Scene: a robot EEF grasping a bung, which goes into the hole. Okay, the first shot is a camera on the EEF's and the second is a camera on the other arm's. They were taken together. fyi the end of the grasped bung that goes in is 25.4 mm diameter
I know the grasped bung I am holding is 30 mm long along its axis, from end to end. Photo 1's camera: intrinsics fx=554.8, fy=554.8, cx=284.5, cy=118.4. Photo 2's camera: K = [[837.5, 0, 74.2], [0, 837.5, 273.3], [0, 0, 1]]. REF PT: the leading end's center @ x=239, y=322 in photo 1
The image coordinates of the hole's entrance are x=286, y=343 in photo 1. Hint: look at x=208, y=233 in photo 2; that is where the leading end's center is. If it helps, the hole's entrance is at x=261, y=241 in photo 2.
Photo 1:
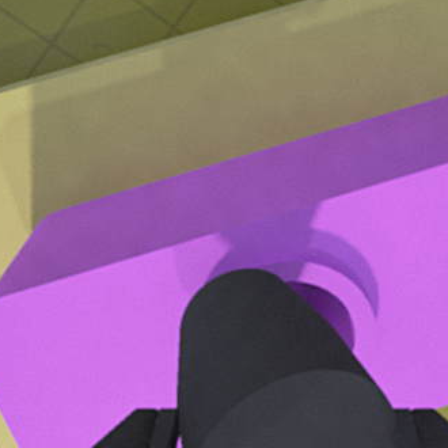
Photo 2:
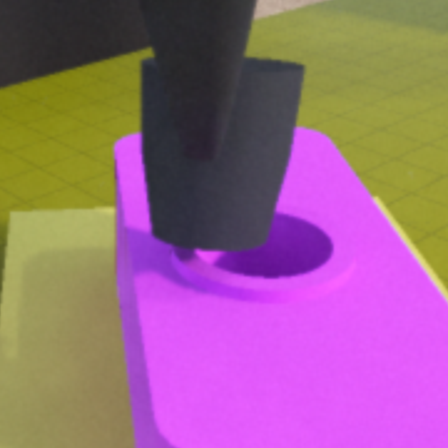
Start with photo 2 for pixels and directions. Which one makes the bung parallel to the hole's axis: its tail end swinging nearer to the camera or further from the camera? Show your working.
If it were straight, the bung would be seen about 62° from end-on
It's seen about 73° from end-on
Its tail end leans 73 - 62 = 11° further from the camera, so its leading end points nearer to the camera
Answer: Nearer

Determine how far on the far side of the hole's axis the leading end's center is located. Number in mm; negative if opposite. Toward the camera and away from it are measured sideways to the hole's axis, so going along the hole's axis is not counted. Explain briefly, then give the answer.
Photo 2: leading end at x=208, y=233, hole at x=261, y=241
Photo 1: leading end at x=239, y=322, hole at x=286, y=343
Let g be the gap along the axis, d the offset away from photo 2's camera, and s the offset to the right in photo 2
s ≈ -9.5 mm
In photo 2 it looks 0.7 mm out along the axis: 0.88 g + 0.48 d + 0.02 s = 0.7
In photo 1 it looks -7.2 mm across the axis (right is positive): 0.99 d - 0.1 s = -7.2
Solving: g = 5.5 mm, d = -8.2 mm
Answer: -8.2

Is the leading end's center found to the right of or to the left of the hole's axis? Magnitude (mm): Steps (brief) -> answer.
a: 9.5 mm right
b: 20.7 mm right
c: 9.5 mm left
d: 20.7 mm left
Leading end at x=208, y=233, hole at x=261, y=241
Gap along the axis ≈ 5.4 mm
Pushed straight in, it lands at x=207, y=260
Its miss has a component of 52.6 px to the left
Scale that way ≈ 5.54 px/mm
Offset = 52.6 / 5.54 = 9.5 mm
Answer: c
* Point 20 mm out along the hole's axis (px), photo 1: x=302, y=429
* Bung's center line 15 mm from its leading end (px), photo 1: x=264, y=383
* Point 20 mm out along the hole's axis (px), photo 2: x=270, y=141
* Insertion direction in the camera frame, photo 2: [0.04, 0.85, 0.52]
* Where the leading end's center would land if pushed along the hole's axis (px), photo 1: x=238, y=303

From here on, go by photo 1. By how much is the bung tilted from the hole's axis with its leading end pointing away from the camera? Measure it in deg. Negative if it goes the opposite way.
-1
